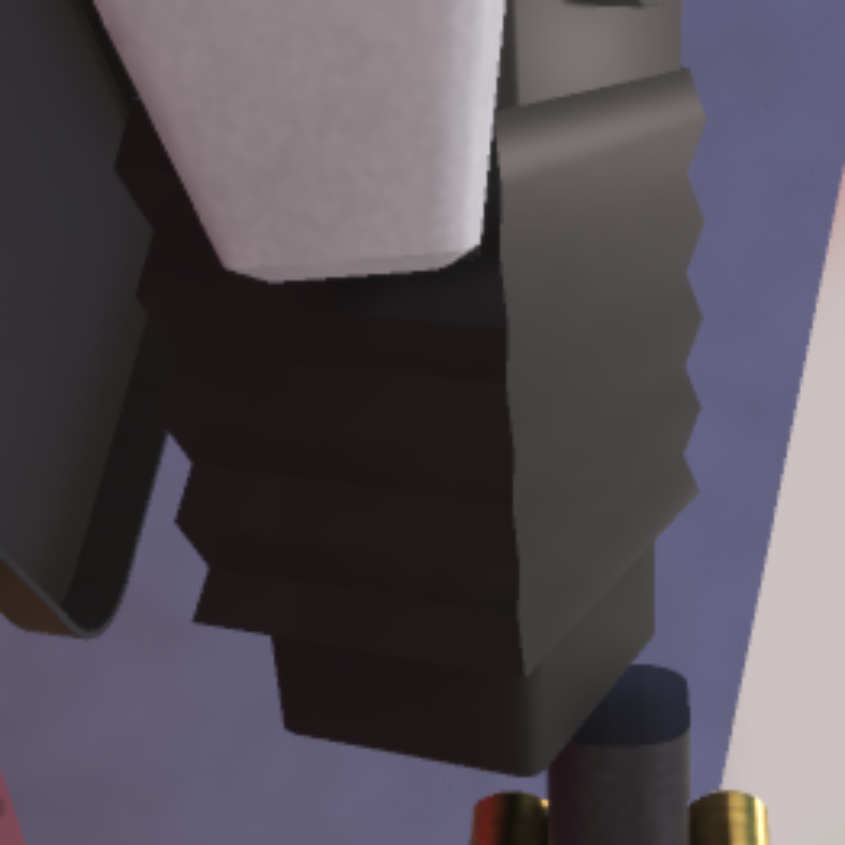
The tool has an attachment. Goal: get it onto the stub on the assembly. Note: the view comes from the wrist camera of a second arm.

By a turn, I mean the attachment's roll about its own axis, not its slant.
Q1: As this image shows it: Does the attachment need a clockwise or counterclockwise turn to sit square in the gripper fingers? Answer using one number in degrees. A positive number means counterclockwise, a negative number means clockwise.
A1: +13
